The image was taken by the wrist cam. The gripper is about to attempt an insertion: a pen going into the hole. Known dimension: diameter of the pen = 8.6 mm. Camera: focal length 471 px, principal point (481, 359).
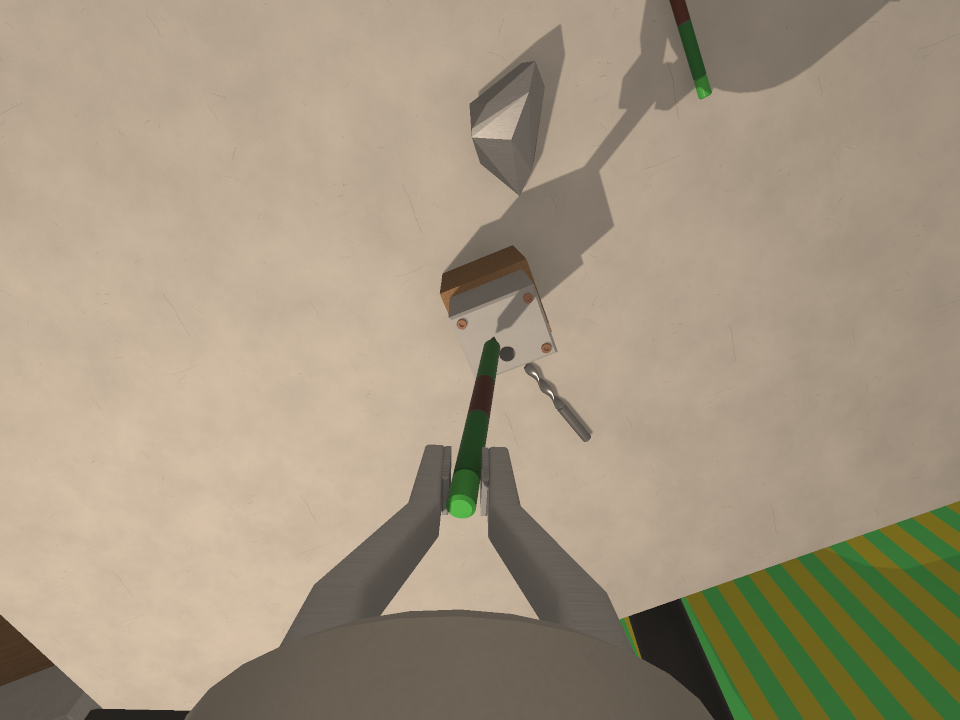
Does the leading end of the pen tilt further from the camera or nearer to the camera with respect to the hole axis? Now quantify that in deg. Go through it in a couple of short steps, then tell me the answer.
Leading end at (493, 337)
50 mm back along its center line: (486, 377)
If it were straight, that would be at (502, 371)
The difference has a component of 1.9 px further from the camera
At about 2.09 px/mm, that's 1.9 / 2.09 = 0.9 mm
Its back end leans asin(0.9 / 50) = 1° that way, so its leading end points nearer to the camera
Final answer: nearer, 1°

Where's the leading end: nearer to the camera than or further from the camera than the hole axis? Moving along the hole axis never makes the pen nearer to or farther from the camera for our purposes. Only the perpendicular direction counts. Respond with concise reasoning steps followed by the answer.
Leading end at (493, 337), hole at (507, 353)
Gap along the axis ≈ 3.3 mm
Pushed straight in, it lands at (493, 335)
Its miss has a component of 21.6 px nearer to the camera
Scale that way ≈ 1.71 px/mm
Offset = 21.6 / 1.71 = 12.6 mm
Final answer: nearer

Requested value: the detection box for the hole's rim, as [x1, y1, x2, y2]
[499, 346, 515, 361]

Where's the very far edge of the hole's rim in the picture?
(509, 361)

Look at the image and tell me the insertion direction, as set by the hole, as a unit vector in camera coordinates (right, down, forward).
[-0.05, -0.35, 0.94]

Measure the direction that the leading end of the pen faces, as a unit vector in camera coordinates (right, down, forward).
[0.09, -0.40, 0.91]

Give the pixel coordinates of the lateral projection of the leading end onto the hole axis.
(507, 355)
